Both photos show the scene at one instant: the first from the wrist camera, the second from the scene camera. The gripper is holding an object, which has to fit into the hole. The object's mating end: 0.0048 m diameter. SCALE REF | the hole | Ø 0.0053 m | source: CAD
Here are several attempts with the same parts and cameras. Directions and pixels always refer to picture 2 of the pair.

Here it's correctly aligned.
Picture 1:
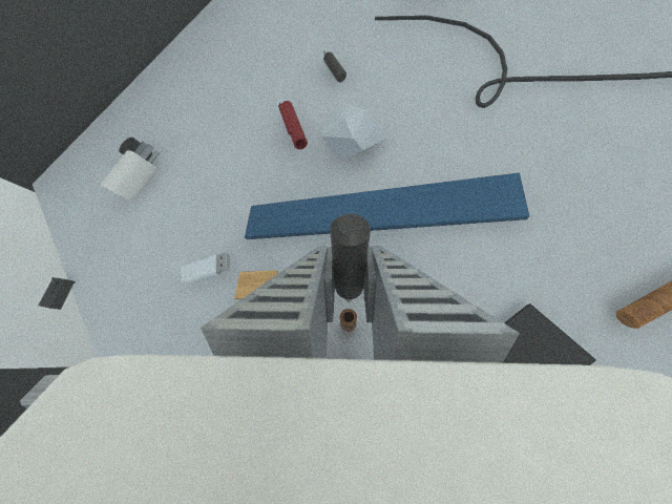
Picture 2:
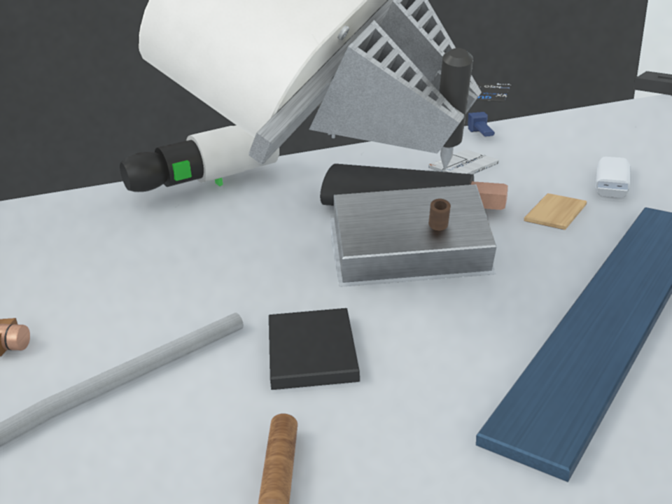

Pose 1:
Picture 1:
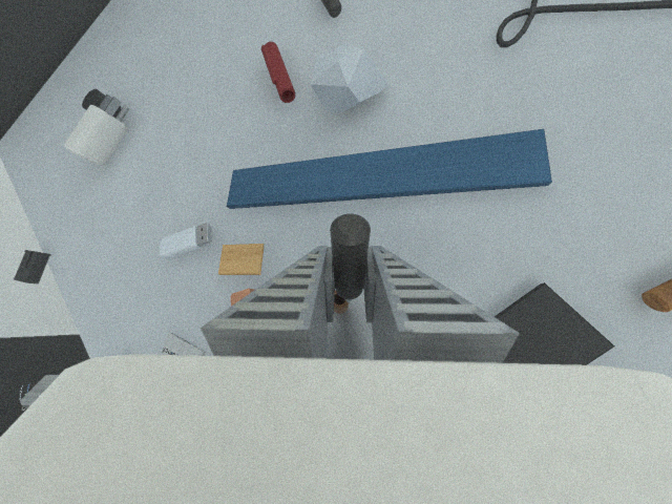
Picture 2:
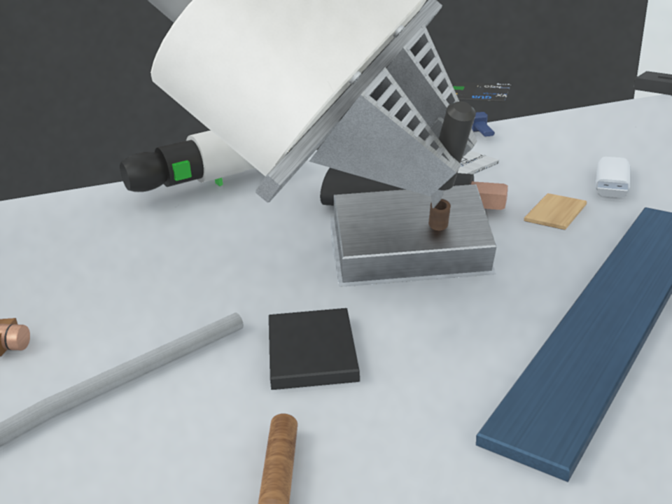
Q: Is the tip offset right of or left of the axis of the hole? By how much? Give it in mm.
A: 2.9 mm left

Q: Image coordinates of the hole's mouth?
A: [440, 205]

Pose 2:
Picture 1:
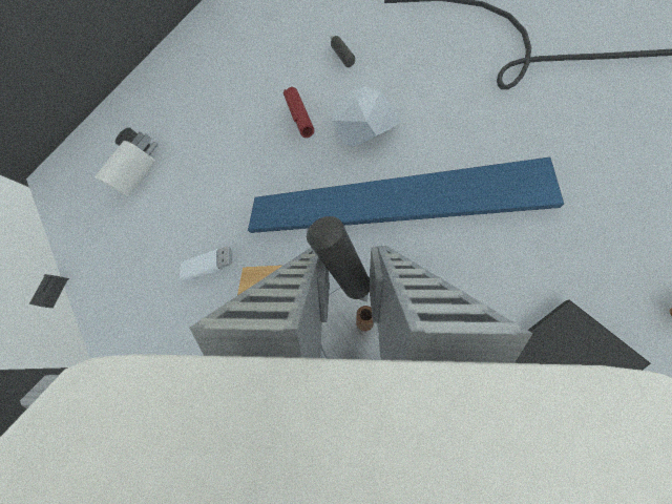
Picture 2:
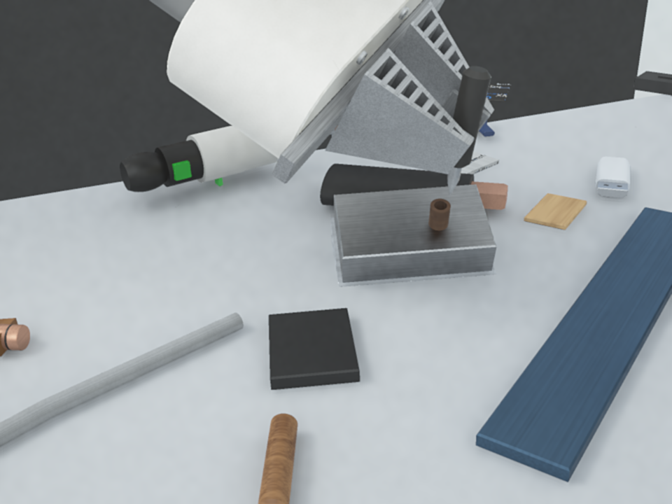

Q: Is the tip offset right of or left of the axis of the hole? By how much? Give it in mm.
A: 3.1 mm right

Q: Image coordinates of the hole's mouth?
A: [440, 205]
